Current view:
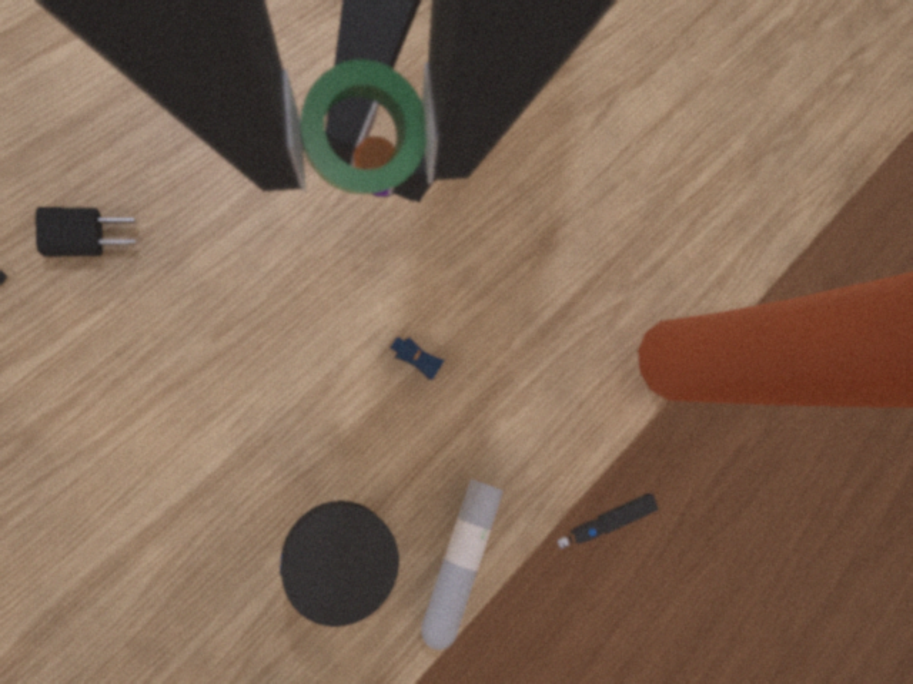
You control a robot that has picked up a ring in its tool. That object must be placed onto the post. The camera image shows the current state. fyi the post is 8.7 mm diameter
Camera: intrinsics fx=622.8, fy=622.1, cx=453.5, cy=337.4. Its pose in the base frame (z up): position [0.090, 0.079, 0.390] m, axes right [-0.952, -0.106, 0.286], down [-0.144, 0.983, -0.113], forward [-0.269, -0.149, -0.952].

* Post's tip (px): (376, 158)
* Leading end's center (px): (359, 135)
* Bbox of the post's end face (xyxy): [359, 141, 392, 175]
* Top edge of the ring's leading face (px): (357, 74)
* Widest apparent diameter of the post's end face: 34 px
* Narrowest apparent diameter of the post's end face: 33 px
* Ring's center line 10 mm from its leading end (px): (365, 128)
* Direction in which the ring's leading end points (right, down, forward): [-0.24, -0.19, 0.95]
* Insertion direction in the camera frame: [-0.10, -0.21, 0.97]
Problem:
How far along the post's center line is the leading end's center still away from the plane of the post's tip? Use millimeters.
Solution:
Can't tell exactly from nearly end-on: probably 0 to 9 mm. A side view would help.
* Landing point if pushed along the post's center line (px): (359, 136)
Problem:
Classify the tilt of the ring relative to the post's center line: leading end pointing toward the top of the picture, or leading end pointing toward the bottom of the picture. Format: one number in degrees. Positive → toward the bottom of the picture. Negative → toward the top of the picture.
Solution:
1
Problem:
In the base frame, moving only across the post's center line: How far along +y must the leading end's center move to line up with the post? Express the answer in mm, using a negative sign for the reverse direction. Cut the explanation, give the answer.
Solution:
3.4
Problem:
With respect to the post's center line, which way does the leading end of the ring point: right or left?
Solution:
Left
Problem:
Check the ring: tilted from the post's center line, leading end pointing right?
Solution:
No
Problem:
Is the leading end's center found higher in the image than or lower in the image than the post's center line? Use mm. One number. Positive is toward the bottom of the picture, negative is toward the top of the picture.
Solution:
-4.1
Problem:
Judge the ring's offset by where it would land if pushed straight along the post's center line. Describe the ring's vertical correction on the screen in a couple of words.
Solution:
Move it down
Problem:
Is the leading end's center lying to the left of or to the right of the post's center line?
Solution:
Left
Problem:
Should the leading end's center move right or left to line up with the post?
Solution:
Right
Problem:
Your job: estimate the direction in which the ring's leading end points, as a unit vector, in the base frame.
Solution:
[0.00, -0.30, -0.95]
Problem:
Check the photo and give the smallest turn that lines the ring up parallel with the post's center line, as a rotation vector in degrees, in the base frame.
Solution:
[-2, 8, -2]
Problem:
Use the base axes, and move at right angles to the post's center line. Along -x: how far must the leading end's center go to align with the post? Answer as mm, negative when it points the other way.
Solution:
3.7
